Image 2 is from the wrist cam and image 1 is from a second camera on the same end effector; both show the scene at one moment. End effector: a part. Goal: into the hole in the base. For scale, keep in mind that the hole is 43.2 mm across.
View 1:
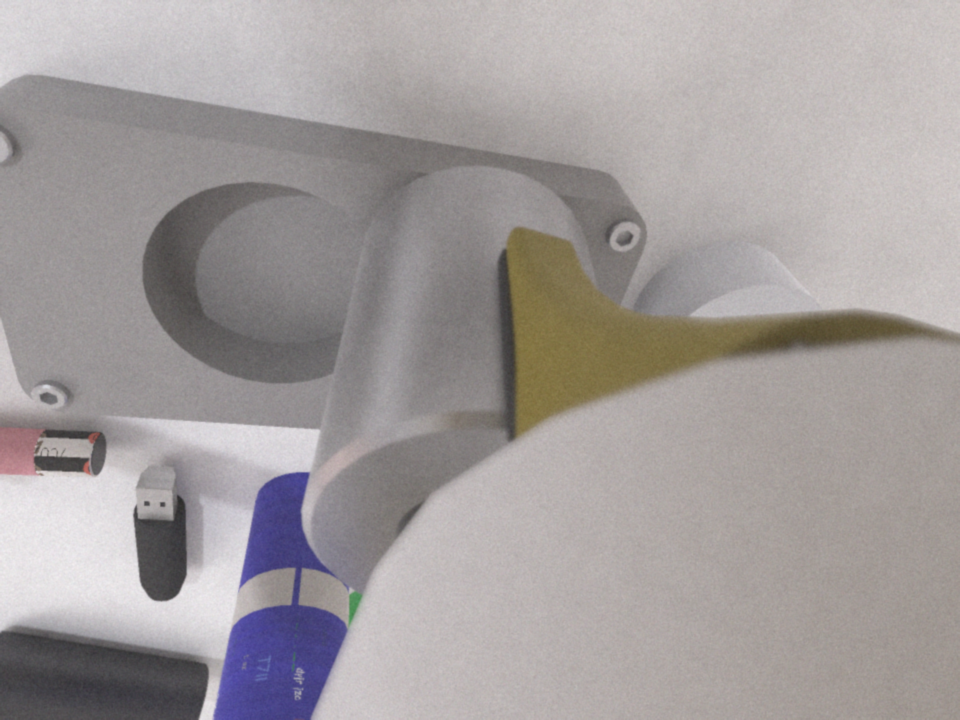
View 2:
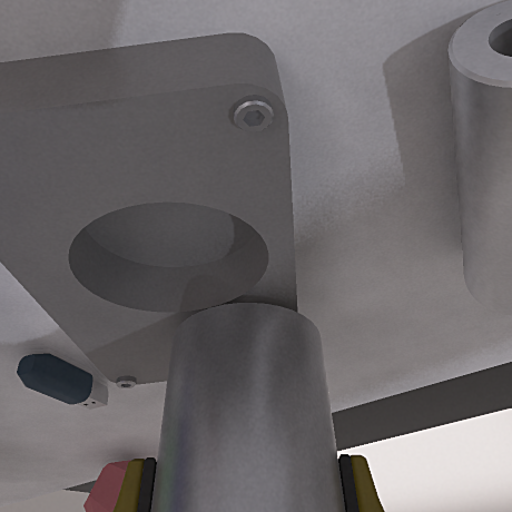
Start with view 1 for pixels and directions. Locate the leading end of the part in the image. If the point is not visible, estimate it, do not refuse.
(474, 272)

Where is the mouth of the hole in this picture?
(271, 294)

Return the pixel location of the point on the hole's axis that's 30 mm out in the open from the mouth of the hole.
(246, 407)

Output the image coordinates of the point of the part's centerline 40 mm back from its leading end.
(476, 443)

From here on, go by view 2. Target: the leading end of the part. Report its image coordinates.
(246, 345)

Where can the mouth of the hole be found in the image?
(171, 265)

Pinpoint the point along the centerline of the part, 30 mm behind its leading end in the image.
(247, 473)

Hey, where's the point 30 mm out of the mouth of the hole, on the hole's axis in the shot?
(165, 411)

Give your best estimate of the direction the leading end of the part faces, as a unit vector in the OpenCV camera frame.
[-0.02, -0.66, 0.75]

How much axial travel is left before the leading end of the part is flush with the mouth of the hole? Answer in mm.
4.9 mm

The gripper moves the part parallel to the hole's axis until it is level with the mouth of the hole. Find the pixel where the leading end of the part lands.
(245, 327)

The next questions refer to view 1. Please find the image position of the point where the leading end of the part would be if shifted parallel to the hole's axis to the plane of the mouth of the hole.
(471, 258)

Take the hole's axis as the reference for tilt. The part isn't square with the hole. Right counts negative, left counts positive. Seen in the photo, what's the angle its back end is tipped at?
6.1°

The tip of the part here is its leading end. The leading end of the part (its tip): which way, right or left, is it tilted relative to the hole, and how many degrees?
Right, 6.1°

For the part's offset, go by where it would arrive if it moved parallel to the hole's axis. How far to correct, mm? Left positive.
36.0 mm

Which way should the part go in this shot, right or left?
It should go left.

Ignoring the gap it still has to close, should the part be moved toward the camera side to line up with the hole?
No

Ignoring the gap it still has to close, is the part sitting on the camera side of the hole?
Yes

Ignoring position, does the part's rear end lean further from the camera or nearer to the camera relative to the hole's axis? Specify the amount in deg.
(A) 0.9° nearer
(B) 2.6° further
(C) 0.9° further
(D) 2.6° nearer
B

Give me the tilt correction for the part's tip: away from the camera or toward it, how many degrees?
Away from the camera, 2.6°

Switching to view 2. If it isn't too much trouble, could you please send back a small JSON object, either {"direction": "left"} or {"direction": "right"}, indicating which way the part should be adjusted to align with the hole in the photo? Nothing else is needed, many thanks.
{"direction": "left"}

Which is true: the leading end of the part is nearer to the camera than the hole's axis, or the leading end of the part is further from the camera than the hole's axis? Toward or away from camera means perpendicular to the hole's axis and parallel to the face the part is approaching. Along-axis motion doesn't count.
Further
